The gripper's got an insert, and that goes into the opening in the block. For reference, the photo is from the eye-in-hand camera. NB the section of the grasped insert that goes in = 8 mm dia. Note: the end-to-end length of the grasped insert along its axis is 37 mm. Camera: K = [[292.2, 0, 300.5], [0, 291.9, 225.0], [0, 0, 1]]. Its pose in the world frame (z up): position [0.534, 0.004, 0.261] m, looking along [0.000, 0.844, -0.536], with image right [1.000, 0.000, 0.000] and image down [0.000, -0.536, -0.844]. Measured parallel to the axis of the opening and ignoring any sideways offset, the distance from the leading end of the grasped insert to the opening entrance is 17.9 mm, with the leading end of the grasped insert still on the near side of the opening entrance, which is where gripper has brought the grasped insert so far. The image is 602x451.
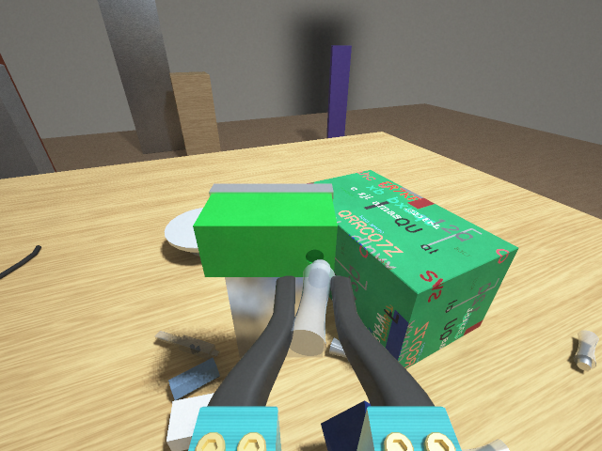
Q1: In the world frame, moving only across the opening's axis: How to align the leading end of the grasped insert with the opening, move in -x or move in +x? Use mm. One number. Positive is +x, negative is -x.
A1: -1.7

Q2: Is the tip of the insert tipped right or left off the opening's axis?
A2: Right

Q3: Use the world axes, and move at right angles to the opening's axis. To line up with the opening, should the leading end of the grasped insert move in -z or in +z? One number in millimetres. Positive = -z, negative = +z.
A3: +9.0

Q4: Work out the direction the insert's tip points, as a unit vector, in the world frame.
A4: [0.19, 0.98, 0.01]

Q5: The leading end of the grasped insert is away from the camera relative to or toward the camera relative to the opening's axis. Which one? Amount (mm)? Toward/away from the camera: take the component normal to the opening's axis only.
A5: Toward, 8.8 mm

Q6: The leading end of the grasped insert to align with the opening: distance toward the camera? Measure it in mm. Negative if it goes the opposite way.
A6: -8.8

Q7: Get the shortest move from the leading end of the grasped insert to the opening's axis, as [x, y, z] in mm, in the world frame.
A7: [-1.7, 0.0, -9.0]

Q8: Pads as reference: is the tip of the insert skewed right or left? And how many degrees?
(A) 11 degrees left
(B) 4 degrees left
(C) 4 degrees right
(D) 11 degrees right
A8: D
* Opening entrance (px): [314, 256]
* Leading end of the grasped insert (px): [321, 266]
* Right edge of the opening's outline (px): [323, 256]
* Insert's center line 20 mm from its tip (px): [313, 302]
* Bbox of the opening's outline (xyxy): [305, 249, 323, 263]
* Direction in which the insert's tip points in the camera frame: [0.19, -0.54, 0.82]
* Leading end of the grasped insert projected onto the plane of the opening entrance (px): [318, 241]
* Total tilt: 11 degrees
